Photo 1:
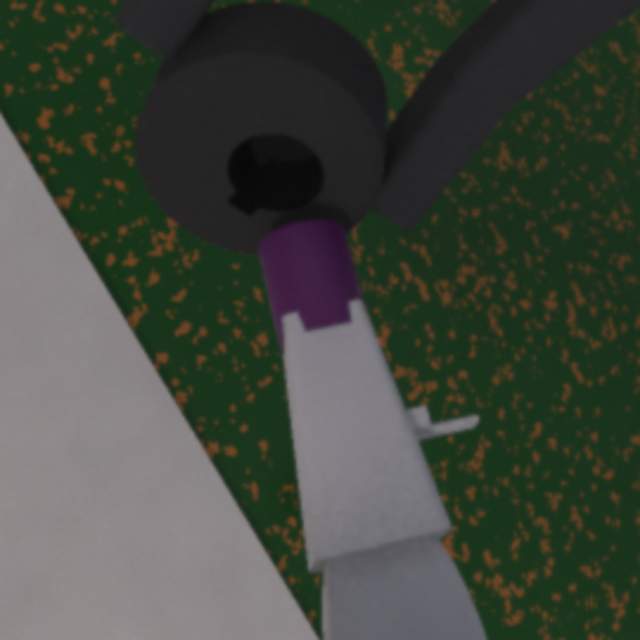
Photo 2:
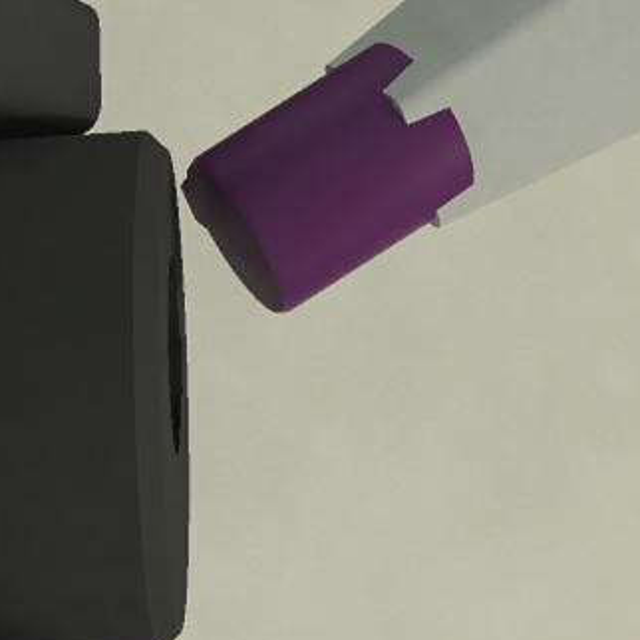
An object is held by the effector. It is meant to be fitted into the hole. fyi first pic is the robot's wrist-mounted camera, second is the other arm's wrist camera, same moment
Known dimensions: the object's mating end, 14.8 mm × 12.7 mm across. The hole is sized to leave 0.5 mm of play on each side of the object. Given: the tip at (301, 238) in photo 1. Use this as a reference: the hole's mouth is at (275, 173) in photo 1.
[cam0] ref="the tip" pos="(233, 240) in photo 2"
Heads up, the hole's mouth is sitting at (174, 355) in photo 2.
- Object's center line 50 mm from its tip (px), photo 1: (391, 606)
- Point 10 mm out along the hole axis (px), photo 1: (266, 218)
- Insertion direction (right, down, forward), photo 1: [0.10, -0.61, 0.78]
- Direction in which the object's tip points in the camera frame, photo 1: [-0.23, -0.88, 0.42]
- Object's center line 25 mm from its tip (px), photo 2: (533, 49)
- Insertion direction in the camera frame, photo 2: [-0.98, 0.02, 0.17]
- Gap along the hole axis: 4.1 mm
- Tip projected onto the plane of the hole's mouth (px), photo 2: (175, 243)
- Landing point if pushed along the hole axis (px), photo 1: (304, 220)

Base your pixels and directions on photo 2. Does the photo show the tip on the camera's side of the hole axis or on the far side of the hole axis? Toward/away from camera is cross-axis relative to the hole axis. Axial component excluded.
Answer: Far side

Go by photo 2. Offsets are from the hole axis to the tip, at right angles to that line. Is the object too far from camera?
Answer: Yes

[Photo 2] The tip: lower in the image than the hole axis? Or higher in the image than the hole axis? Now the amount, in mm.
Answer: Higher, 7.7 mm

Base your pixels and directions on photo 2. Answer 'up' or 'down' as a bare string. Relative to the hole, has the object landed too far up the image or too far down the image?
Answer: up

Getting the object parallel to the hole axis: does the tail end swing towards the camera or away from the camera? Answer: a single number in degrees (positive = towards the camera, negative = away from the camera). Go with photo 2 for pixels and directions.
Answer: 14

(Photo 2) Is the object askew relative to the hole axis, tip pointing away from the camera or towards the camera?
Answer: Towards

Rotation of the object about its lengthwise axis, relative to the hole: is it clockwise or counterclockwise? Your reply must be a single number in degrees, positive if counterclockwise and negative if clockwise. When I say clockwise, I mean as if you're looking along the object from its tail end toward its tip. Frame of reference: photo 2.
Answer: 38

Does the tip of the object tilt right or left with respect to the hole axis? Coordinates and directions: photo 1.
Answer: Left

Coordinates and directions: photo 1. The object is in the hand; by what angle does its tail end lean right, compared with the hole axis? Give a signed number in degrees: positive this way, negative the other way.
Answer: 22
